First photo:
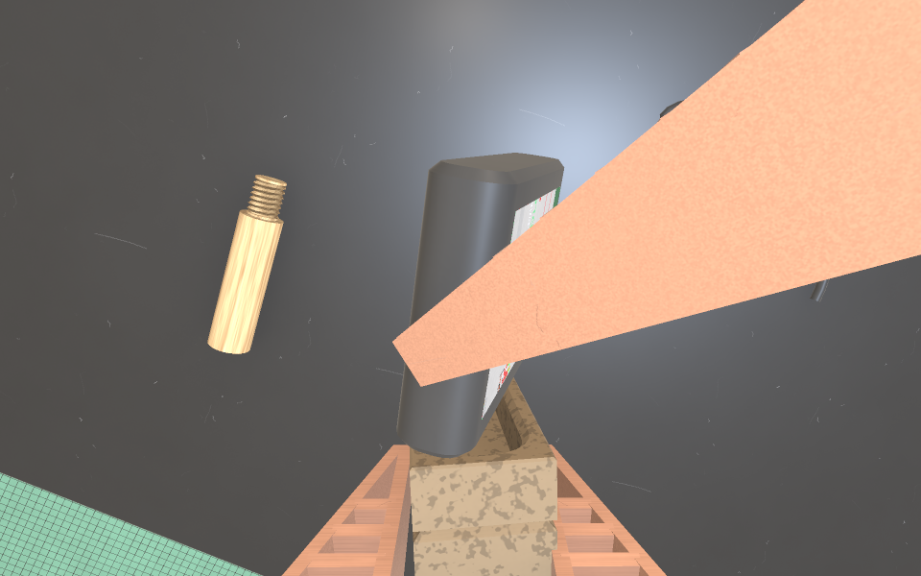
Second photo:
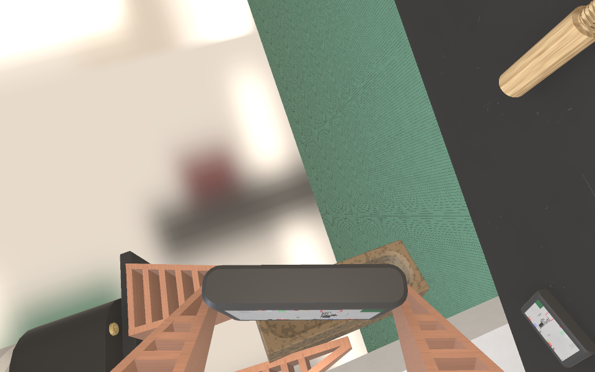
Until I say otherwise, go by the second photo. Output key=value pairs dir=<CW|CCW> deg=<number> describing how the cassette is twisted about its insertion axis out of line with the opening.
dir=CW deg=21
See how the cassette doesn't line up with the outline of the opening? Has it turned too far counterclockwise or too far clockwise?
clockwise
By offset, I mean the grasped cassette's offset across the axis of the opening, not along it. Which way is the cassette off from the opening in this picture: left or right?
left
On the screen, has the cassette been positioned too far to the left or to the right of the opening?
It has been positioned too far to the left.
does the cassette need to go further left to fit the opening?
no
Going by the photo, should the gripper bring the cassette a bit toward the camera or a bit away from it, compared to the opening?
A bit away from the camera, 10.5 mm.
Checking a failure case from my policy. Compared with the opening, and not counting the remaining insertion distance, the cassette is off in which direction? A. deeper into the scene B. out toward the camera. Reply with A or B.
B
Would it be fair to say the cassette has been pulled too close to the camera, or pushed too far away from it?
pulled
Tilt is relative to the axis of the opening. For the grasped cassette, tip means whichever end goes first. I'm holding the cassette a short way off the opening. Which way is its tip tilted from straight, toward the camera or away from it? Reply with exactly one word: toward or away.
away
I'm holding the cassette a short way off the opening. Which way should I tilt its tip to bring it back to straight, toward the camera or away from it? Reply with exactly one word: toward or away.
toward
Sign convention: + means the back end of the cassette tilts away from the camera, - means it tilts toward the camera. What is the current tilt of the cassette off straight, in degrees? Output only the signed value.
-11
